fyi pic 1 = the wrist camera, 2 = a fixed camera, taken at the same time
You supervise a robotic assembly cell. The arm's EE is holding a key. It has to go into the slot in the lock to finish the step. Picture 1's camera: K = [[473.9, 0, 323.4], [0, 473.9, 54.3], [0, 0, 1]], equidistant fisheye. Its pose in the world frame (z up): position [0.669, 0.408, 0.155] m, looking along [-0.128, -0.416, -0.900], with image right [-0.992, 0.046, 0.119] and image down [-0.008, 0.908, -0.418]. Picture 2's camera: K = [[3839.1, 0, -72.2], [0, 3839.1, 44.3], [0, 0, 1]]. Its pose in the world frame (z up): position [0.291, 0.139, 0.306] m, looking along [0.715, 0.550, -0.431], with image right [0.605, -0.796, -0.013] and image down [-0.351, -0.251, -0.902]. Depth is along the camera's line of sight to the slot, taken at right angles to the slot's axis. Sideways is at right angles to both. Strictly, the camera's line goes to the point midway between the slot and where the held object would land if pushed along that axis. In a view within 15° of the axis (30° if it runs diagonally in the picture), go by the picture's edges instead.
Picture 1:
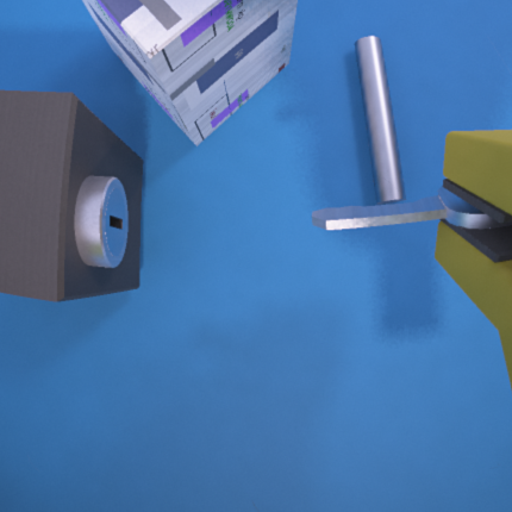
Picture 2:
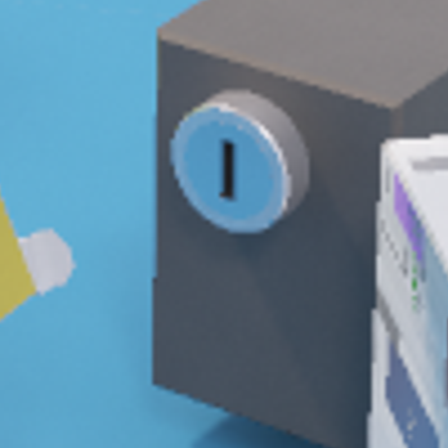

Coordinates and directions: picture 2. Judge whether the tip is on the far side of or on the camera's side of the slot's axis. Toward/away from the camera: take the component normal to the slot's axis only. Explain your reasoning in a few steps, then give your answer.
Picture 2: tip at [65, 258], slot at [228, 170]
Picture 1: tip at [312, 218], slot at [116, 222]
Let g be the gap along the axis, d the offset away from picture 2's camera, and s the offset downward in picture 2
s ≈ -2.6 mm
In picture 2 it looks 24.5 mm out along the axis: 0.66 g + 0.75 d = 24.5
In picture 1 it looks 38.4 mm out along the axis: 0.95 g + 0.19 d + 0.23 s = 38.4
Solving: g = 41.9 mm, d = -4.2 mm
So: Camera's side
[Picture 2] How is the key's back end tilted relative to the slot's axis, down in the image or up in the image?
Up
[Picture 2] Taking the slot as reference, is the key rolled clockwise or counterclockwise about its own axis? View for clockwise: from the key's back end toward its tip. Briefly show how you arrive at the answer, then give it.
Across its tip, its midline runs from [63, 248] to [68, 267]
Matched to the slot, that would run from [66, 248] to [64, 267]
So it's rolled about 25° counterclockwise
So: Counterclockwise
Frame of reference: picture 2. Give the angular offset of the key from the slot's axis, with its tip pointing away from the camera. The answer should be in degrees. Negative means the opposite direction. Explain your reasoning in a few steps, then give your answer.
If it were straight, the key would be seen about 44° from end-on
It's seen about 36° from end-on
Its back end leans 44 - 36 = 8° towards the camera, so its tip points away from the camera
So: 8
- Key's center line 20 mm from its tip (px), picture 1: [411, 209]
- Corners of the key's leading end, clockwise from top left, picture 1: [312, 211], [313, 220], [312, 225], [311, 216]
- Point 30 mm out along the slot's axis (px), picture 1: [254, 227]
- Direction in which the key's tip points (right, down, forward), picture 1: [-0.99, 0.09, 0.05]
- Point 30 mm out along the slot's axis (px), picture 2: [107, 252]
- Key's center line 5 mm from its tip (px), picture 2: [44, 266]
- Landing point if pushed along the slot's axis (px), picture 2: [236, 142]
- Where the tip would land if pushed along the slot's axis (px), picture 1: [109, 214]
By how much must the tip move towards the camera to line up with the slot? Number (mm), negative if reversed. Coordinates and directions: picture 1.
-4.7
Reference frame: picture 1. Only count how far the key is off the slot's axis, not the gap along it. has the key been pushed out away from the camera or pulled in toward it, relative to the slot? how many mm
pulled in toward the camera, 4.7 mm
